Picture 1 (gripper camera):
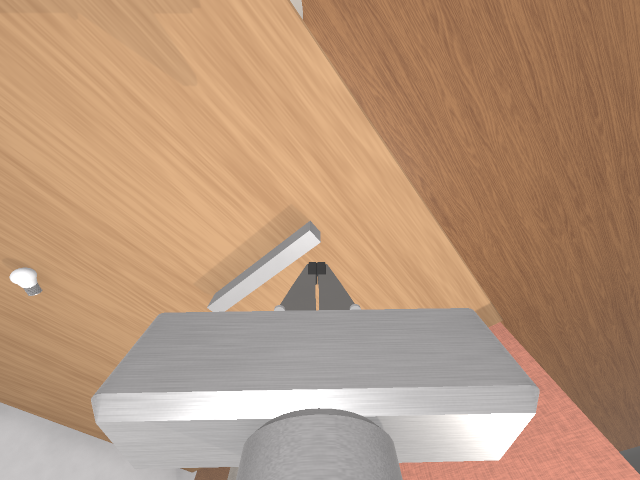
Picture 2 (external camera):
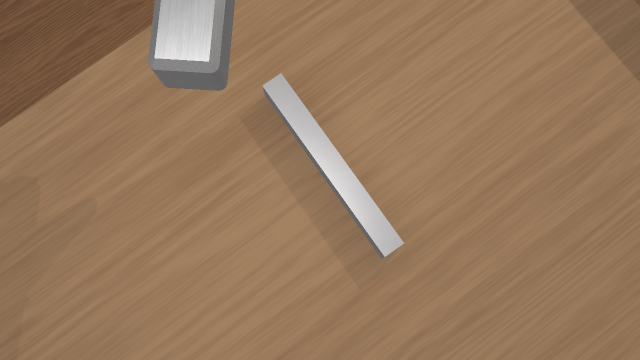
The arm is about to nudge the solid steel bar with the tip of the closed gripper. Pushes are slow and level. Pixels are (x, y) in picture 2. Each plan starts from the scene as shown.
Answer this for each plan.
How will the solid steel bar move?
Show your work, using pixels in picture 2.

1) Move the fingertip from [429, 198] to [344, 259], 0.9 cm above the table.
Center of mass: [331, 166]
Looking along the push, its line passes 7.4 cm left of the center of mass.
Pushing on the left turns it clockwise.
Answer: It slides, and turns clockwise by about 25° (seen from above).

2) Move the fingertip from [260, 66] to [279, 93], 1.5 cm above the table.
Center of mass: [331, 166]
The line of the push goes through the center of mass.
That leaves almost no lever to turn it.
Answer: It slides along with almost no turn.
